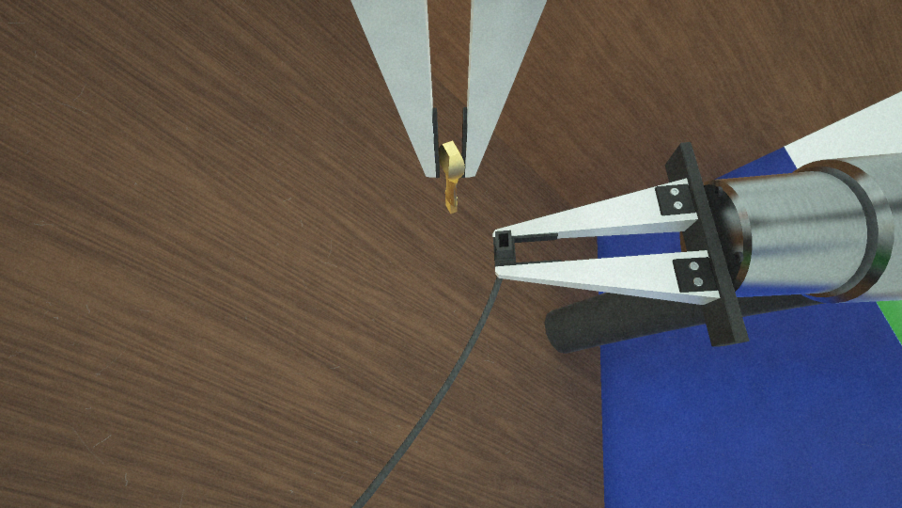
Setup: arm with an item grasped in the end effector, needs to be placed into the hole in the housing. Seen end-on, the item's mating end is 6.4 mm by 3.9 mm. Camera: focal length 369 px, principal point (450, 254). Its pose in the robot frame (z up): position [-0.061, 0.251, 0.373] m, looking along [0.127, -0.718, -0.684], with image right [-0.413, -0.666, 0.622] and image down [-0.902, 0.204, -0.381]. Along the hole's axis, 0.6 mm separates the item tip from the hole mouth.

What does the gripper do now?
Tilt the item's rear end 9.9 degrees to the left and 4.8 degrees nearer to the camera, pivoting on its tip. Roll it 23.5 degrees clockwise, as seen from its rear end. Move the item 23 mm to the right and 24 mm nearer to the camera. Then push it straight in.

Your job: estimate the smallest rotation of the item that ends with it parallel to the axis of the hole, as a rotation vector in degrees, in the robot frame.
[-10, 0, 4]

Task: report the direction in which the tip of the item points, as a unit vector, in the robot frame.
[-0.29, -0.56, -0.78]

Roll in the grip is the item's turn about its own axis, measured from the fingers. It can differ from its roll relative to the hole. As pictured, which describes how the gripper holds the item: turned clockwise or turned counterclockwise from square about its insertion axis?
It's held turned counterclockwise from square.

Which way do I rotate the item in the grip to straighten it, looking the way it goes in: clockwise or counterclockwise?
clockwise

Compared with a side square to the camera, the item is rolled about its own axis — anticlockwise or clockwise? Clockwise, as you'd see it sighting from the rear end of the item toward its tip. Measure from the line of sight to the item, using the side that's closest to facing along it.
Anticlockwise

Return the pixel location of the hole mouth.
(503, 240)

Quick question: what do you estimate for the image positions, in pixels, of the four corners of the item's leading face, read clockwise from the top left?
(446, 205), (452, 203), (456, 211), (450, 214)

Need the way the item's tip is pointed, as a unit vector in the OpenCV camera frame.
[0.00, 0.44, 0.90]

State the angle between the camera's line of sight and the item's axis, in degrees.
33.3 degrees

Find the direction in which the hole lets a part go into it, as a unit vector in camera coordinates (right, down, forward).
[0.16, 0.34, 0.93]

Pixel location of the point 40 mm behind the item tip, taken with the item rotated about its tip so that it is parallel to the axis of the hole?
(436, 167)

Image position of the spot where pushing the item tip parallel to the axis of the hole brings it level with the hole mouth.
(451, 209)

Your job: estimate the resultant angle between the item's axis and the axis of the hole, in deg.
11.1 degrees
